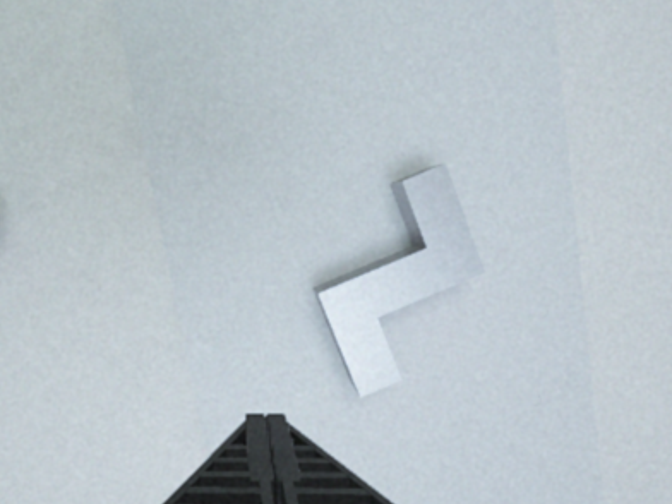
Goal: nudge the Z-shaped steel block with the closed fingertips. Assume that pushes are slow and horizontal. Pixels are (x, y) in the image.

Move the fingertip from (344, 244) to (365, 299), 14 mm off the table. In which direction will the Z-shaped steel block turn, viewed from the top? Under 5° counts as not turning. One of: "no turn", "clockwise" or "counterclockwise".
counterclockwise
